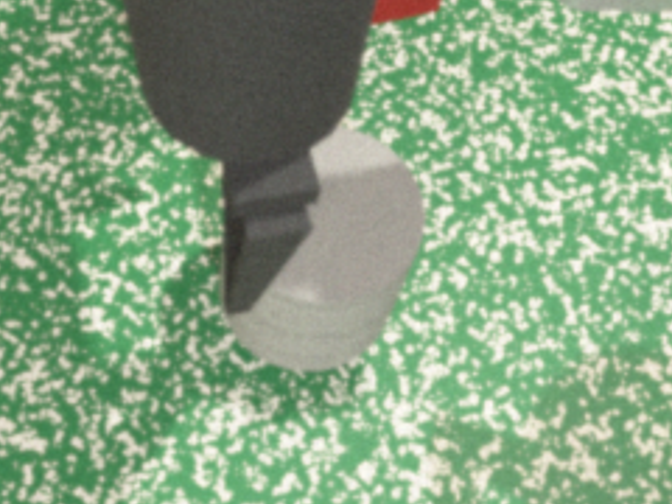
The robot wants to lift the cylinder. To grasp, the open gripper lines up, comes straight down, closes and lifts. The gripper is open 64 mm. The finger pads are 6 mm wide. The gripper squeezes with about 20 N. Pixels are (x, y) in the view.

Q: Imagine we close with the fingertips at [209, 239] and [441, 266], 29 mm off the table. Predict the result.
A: It's held firmly, and lifts cleanly.
